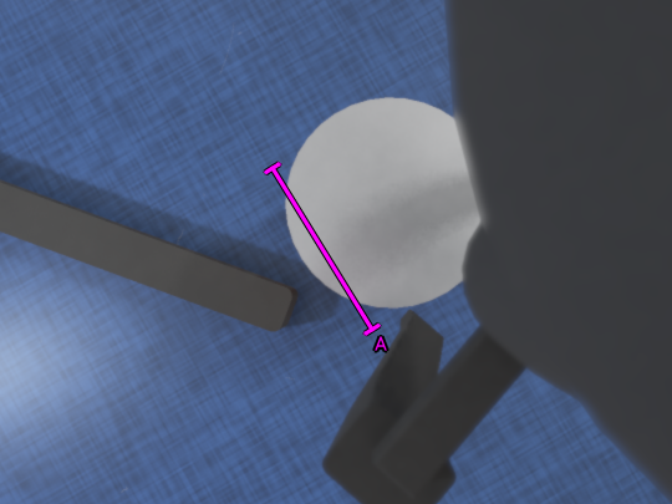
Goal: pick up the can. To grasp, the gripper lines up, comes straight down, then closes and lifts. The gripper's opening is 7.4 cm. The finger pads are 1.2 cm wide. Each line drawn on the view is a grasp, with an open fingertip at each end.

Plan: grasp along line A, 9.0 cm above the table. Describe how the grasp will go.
It slips out as the fingers close.
